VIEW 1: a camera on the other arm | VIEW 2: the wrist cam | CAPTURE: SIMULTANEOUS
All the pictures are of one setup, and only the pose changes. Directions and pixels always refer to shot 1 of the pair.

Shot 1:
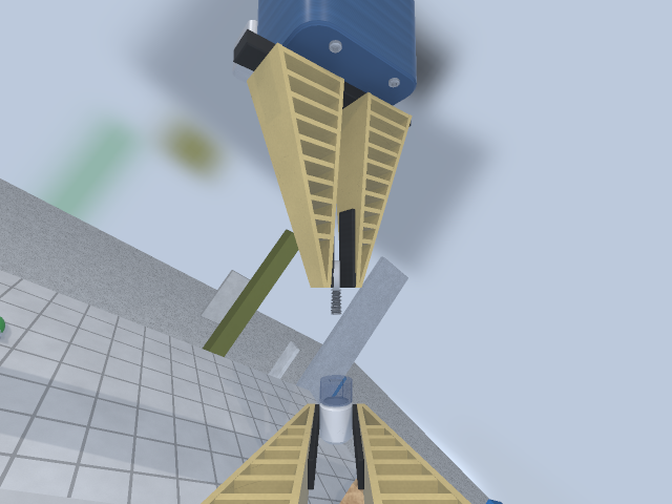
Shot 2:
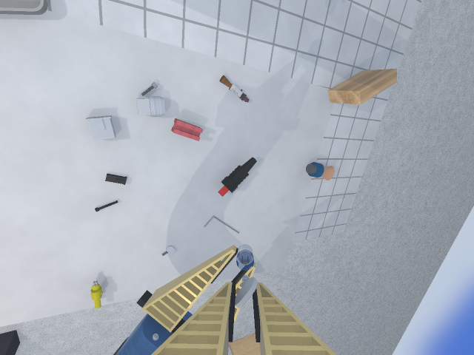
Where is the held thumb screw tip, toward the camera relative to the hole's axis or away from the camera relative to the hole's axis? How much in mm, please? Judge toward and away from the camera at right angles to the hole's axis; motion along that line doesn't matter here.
0.0 mm
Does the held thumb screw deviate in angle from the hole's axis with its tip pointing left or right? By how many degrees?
0 degrees

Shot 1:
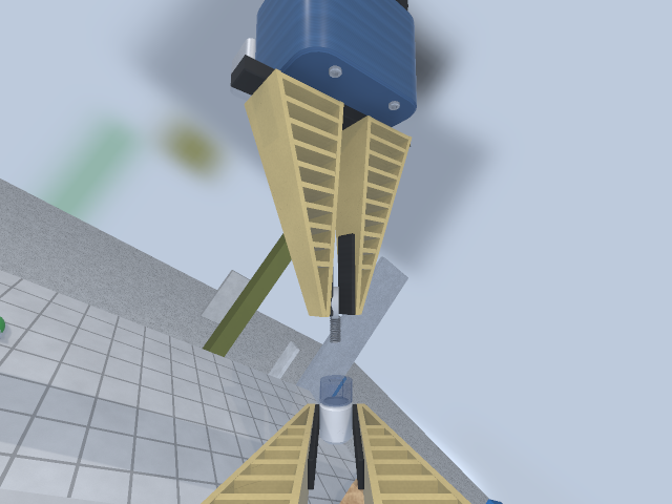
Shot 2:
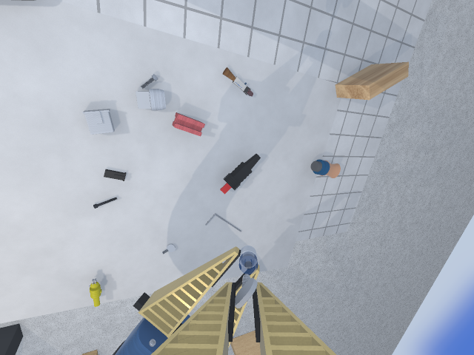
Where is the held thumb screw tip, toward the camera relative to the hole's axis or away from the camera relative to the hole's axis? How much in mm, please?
1.9 mm toward
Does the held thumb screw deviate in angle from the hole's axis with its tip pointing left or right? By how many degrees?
0 degrees

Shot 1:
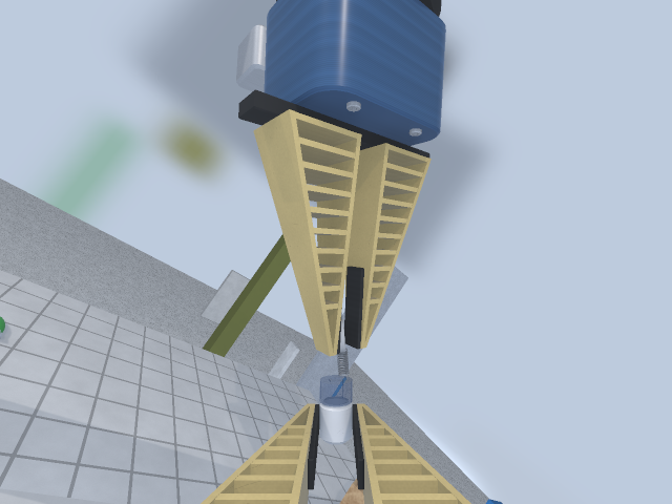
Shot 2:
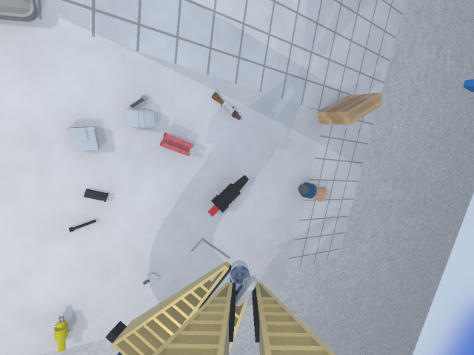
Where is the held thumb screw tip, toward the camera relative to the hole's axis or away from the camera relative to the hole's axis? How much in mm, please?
2.5 mm away
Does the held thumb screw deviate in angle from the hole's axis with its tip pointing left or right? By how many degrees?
4 degrees right

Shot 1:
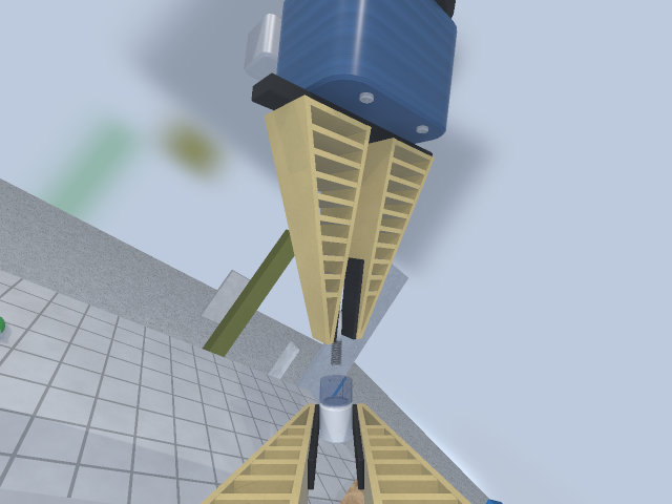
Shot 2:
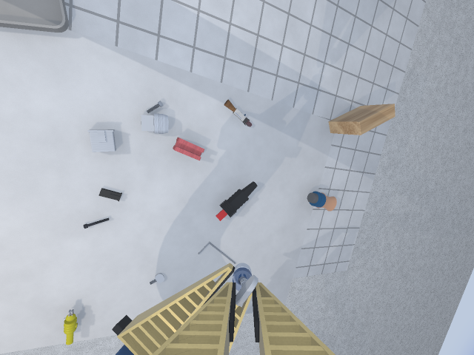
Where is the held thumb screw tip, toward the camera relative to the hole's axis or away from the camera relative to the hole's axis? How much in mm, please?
1.7 mm away
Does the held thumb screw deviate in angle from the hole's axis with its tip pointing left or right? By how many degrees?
2 degrees left

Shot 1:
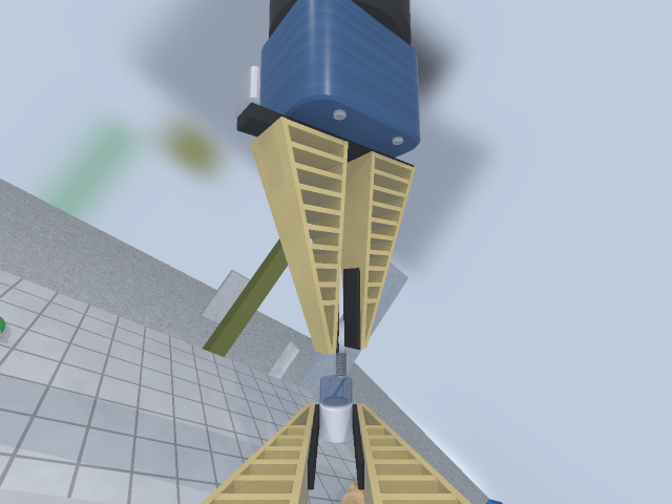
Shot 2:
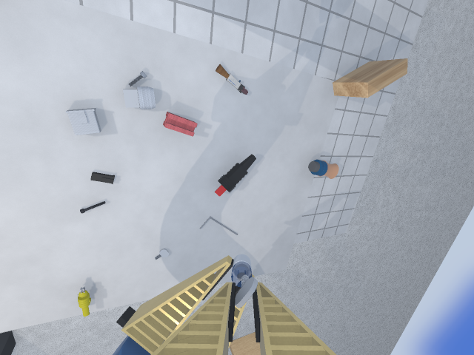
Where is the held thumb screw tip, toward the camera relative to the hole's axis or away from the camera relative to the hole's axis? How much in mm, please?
1.3 mm away
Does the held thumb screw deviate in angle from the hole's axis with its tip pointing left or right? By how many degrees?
0 degrees
